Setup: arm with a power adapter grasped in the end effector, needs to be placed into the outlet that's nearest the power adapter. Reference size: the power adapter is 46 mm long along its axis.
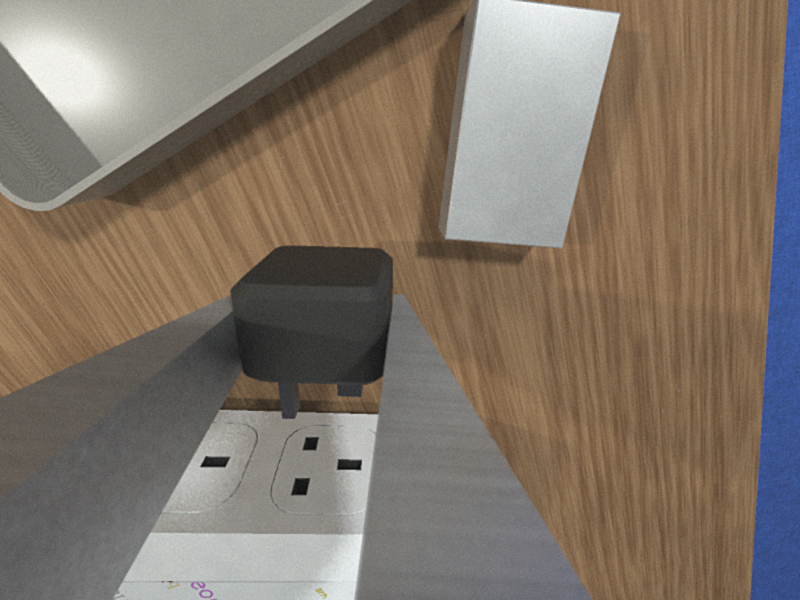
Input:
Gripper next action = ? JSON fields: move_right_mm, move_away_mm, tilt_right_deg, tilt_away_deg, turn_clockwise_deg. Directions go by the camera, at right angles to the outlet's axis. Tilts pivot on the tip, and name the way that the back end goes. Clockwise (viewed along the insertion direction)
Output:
{"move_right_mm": 0.8, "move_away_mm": 7.8, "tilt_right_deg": 3, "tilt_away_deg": 0, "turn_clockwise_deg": -4}
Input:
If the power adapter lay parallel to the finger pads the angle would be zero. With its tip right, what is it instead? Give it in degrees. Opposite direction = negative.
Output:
3
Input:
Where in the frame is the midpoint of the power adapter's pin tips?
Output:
[328, 393]
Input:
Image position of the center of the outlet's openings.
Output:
[330, 464]
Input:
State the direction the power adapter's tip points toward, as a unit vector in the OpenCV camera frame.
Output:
[-0.03, 0.92, 0.39]
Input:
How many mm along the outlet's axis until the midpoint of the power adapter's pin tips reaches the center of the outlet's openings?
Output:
39.4 mm
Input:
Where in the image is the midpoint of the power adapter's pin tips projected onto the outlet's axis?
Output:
[330, 380]
